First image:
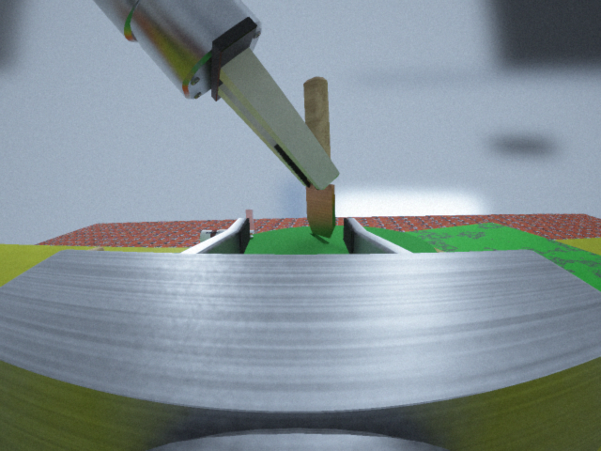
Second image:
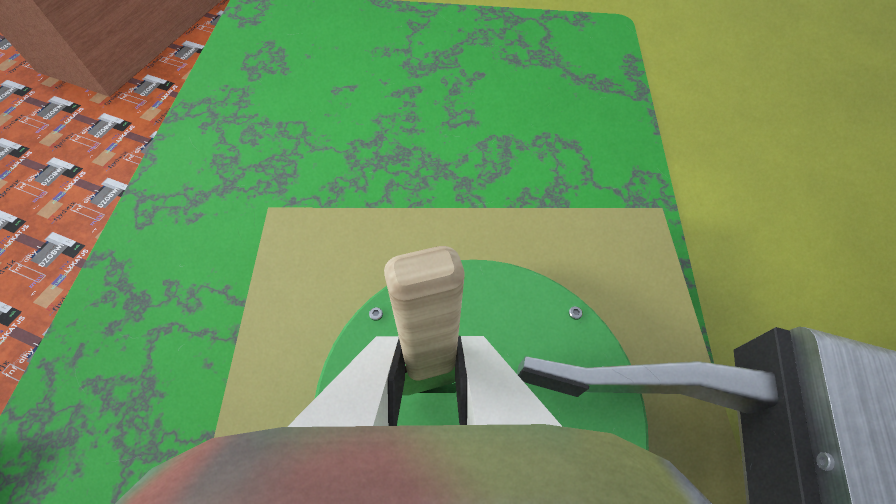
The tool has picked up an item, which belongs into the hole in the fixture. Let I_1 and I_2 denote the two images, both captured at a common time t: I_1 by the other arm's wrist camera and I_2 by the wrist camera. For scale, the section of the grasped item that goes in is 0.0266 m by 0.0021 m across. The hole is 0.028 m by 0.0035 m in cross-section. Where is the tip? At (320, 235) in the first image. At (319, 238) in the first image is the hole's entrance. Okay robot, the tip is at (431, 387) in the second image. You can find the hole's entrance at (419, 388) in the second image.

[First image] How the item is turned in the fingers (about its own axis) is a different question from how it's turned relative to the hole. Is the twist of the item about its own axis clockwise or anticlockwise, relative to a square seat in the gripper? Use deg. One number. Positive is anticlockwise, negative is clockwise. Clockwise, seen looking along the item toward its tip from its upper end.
15
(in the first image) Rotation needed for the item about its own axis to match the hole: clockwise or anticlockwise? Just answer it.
clockwise
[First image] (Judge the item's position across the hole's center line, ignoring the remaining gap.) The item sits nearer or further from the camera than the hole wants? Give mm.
Nearer, 4.6 mm.
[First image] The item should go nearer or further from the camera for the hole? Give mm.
Further, 4.6 mm.
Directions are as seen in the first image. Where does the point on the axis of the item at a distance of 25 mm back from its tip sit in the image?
(319, 192)
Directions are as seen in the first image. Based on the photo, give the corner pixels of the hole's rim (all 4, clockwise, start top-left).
(309, 233), (314, 233), (330, 243), (324, 244)
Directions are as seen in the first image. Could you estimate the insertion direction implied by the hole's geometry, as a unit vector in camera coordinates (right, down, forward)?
[0.04, 0.98, 0.21]
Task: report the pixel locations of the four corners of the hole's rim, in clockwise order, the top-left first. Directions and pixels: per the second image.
(381, 383), (456, 383), (457, 392), (380, 393)
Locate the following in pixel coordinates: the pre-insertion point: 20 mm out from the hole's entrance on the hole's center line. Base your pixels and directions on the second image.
(416, 373)
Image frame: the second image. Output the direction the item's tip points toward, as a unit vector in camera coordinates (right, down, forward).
[-0.02, 0.50, 0.86]
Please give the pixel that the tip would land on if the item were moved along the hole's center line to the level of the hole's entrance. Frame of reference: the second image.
(431, 389)
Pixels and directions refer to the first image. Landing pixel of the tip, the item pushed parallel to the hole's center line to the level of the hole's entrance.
(321, 240)
